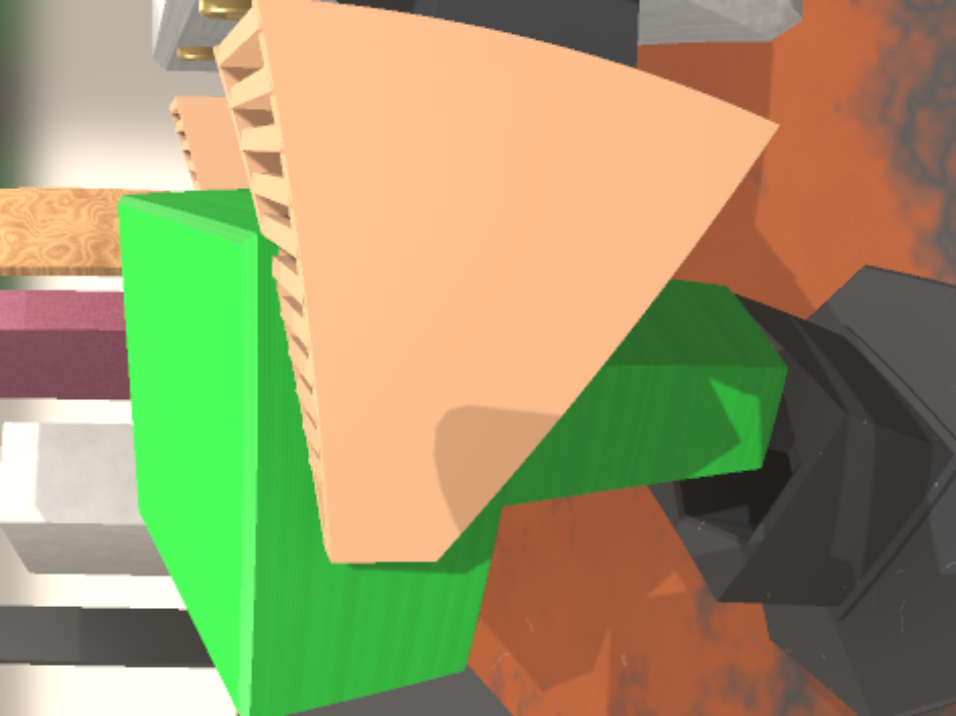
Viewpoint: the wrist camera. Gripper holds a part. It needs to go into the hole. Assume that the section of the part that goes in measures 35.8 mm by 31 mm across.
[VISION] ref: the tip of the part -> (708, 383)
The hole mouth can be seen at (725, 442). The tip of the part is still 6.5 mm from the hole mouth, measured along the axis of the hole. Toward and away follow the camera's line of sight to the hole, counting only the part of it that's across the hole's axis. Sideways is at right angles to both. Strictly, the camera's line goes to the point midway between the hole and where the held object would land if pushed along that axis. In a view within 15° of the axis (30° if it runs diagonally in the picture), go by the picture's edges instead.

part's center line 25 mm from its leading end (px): (619, 385)
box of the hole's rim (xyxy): [667, 353, 794, 536]
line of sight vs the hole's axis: 43.8°
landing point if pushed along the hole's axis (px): (732, 389)
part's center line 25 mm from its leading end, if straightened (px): (603, 359)

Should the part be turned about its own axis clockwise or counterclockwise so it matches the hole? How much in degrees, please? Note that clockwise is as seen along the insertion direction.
clockwise, 15.0°

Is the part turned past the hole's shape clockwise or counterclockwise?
counterclockwise

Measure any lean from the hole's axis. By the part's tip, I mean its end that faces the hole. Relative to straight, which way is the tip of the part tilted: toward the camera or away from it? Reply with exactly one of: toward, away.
away

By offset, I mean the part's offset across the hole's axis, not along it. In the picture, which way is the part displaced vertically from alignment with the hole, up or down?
Up

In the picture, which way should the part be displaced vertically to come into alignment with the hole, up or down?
Down
